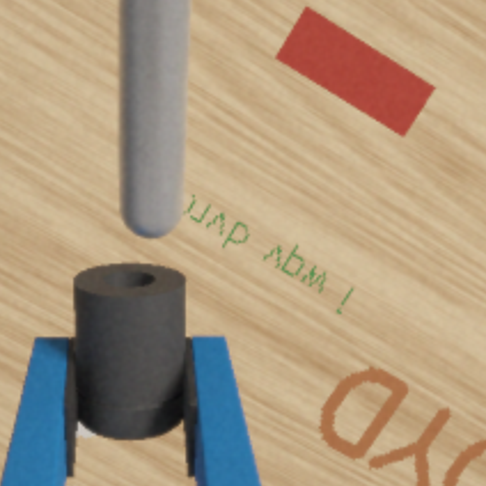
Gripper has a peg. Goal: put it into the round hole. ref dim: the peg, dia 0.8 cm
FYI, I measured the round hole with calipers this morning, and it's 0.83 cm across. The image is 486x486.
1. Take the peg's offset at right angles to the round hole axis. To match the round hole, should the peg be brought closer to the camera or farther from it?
Farther
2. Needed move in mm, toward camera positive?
-27.8 mm
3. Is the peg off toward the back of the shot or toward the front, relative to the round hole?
Toward the front
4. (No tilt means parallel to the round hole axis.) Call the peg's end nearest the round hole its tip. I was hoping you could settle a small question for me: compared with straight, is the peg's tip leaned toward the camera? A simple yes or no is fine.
No
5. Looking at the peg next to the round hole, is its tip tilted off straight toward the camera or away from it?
Its tip is tilted off away from the camera.
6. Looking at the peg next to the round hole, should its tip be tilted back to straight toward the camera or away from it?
Its tip should be tilted back toward the camera.
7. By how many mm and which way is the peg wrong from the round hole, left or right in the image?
3.0 mm right
